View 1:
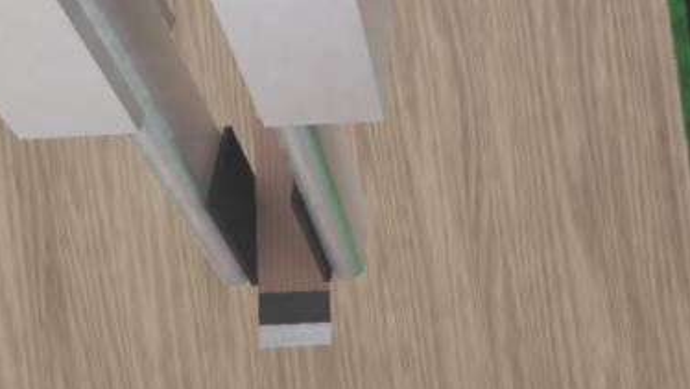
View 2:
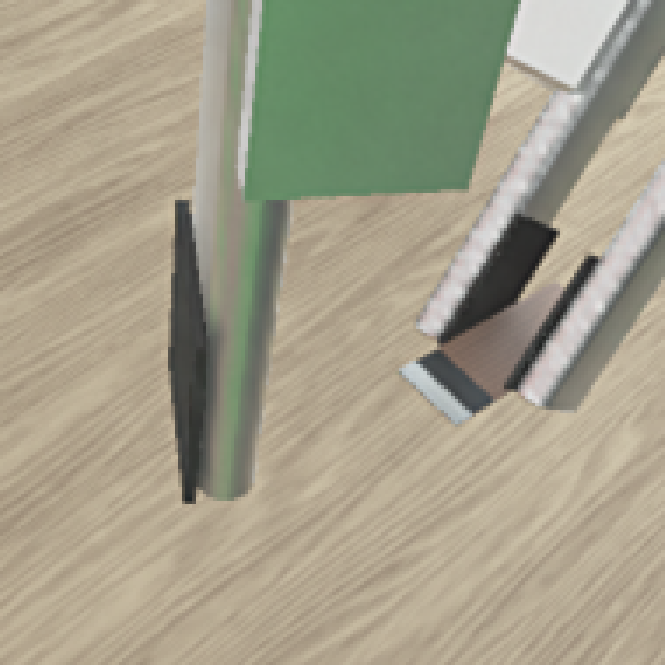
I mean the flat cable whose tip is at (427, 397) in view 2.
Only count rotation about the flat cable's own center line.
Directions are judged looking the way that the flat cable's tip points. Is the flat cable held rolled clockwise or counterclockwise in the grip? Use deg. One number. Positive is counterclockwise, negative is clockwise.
11

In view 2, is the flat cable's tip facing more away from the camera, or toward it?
toward
